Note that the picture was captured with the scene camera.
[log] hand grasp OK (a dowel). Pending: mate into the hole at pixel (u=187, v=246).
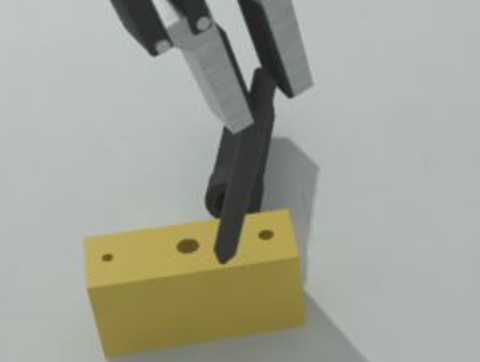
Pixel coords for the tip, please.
(222, 262)

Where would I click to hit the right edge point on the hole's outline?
(199, 244)

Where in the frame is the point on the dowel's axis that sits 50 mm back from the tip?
(248, 149)

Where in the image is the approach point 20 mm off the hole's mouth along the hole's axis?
(181, 208)

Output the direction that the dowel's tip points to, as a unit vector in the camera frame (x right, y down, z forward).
[-0.30, 0.79, 0.53]

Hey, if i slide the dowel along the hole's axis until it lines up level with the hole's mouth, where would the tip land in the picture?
(225, 282)

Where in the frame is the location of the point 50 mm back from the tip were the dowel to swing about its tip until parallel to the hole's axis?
(206, 160)

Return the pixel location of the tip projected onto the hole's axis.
(184, 226)

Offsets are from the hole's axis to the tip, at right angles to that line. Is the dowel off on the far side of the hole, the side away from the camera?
No

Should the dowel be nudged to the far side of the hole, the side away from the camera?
Yes

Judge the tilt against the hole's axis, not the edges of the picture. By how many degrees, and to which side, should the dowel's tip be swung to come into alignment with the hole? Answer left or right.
18 degrees, right

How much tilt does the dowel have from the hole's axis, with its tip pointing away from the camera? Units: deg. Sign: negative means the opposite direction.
-8

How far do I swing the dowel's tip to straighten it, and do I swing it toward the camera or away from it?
8°, away from the camera
